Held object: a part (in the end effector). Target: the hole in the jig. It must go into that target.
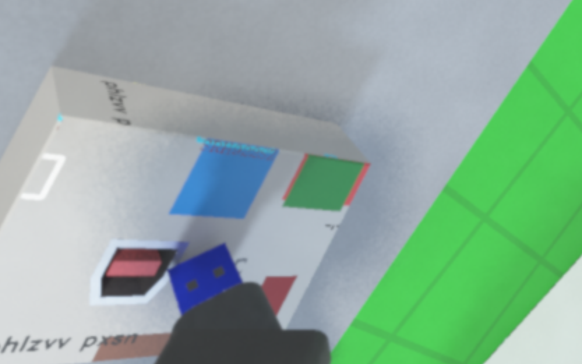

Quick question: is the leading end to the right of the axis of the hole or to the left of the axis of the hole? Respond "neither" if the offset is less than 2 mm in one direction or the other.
right
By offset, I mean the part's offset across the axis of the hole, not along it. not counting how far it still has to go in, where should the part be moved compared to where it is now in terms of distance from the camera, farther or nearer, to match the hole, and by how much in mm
nearer, 4.7 mm
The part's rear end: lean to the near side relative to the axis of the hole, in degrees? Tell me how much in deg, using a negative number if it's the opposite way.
3.1
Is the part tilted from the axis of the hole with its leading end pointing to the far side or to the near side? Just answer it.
far side
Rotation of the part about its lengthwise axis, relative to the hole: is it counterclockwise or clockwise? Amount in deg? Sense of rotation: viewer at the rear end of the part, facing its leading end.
counterclockwise, 35.8°
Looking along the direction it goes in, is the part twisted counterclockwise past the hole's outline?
Yes.
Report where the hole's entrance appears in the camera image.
(135, 272)
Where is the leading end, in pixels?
(201, 273)
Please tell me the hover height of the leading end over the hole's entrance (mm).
1.3 mm
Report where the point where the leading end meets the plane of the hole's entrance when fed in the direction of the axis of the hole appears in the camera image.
(199, 267)
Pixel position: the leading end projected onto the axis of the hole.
(137, 278)
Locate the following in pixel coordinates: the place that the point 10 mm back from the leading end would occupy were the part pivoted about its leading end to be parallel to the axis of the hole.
(219, 321)
